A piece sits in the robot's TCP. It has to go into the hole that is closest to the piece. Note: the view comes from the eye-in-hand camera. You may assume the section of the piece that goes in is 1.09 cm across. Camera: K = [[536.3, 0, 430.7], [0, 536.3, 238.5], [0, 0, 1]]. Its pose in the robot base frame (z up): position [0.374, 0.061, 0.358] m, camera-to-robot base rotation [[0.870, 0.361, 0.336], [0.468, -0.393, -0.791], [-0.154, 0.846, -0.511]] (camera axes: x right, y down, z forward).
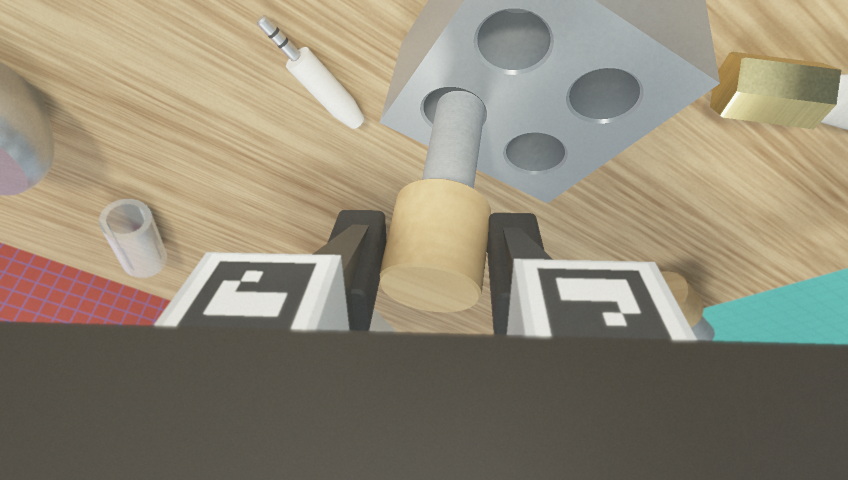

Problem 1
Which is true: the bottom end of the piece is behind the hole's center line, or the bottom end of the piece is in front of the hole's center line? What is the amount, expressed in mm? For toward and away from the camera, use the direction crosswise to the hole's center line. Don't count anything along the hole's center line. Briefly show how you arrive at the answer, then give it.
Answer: Tip at (460, 109), hole at (453, 112)
Gap along the axis ≈ 0.2 mm
Pushed straight in, it lands at (460, 108)
Its miss has a component of 5.4 px toward the viewer
Scale that way ≈ 3.14 px/mm
Offset = 5.4 / 3.14 = 1.7 mm
Final answer: In front, 1.7 mm
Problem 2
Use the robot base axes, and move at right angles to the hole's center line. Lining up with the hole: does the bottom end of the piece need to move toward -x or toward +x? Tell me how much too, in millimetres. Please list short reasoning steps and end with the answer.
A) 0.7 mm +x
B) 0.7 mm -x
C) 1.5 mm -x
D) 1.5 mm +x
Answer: Move to the right ≈ -1.5 mm, along [0.92, 0.40, 0.00]
Move away from the viewer ≈ 1.7 mm, along [0.40, -0.92, 0.00]
x: -1.5 × 0.92 + 1.7 × 0.4 = -0.7 mm
Final answer: B
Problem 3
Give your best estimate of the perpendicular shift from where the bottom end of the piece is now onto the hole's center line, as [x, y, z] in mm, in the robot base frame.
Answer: [-0.7, -2.2, 0.0]
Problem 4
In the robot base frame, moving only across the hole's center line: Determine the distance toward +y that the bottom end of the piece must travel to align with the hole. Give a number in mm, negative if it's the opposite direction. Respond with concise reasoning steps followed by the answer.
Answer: Move to the right ≈ -1.5 mm, along [0.92, 0.40, 0.00]
Move away from the viewer ≈ 1.7 mm, along [0.40, -0.92, 0.00]
y: -1.5 × 0.4 + 1.7 × -0.92 = -2.2 mm
Final answer: -2.2
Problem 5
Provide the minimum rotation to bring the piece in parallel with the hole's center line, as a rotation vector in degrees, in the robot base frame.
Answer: [0, 0, 0]
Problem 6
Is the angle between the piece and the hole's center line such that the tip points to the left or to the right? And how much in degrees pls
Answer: 0°
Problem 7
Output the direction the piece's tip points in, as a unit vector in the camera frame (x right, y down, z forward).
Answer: [0.15, -0.85, 0.51]
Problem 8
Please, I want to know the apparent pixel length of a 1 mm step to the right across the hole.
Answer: 4.3
